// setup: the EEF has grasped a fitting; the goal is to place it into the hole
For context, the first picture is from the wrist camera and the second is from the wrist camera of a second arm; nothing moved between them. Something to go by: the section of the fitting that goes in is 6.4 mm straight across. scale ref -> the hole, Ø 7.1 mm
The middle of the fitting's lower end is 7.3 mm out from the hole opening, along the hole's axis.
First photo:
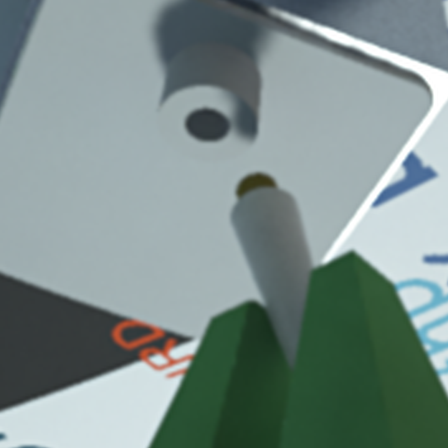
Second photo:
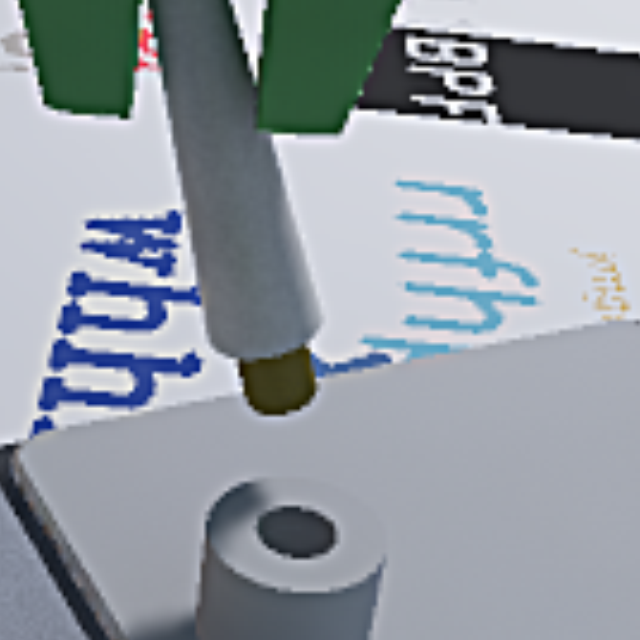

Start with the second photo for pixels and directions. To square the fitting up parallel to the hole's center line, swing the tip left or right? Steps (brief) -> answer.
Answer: Tip at (281, 395)
30 mm back along its center line: (209, 88)
If it were straight, that would be at (325, 80)
The difference has a component of 113.0 px left
At about 12.75 px/mm, that's 113.0 / 12.75 = 8.9 mm
Its rear end leans asin(8.9 / 30) = 17° that way, so its tip points right
Final answer: left

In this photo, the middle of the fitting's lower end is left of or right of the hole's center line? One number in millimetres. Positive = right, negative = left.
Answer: -3.0

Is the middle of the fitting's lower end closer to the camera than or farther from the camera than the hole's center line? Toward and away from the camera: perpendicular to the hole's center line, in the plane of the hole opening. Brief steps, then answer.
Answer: The second photo: tip at (281, 395), hole at (297, 532)
The first photo: tip at (256, 189), hole at (207, 125)
Let g be the gap along the axis, d the offset away from the second photo's camera, and s the offset to the right in the second photo
s ≈ -3.0 mm
In the second photo it looks 11.7 mm out along the axis: 0.78 g + 0.62 d + 0.01 s = 11.7
In the first photo it looks 8.6 mm across the axis (right is positive): 0.66 d - 0.75 s = 8.6
Solving: g = 7.4 mm, d = 9.6 mm
Final answer: farther

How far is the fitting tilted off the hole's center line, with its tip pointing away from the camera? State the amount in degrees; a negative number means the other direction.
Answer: 3

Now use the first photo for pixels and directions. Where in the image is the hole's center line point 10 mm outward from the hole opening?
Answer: (201, 169)

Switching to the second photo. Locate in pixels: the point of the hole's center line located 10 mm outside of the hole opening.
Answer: (311, 437)

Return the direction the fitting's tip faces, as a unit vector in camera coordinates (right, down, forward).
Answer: [0.20, 0.80, 0.56]

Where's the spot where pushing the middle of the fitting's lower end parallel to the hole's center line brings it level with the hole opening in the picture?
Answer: (272, 461)

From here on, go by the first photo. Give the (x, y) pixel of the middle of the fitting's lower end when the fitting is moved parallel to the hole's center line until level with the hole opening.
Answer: (258, 157)
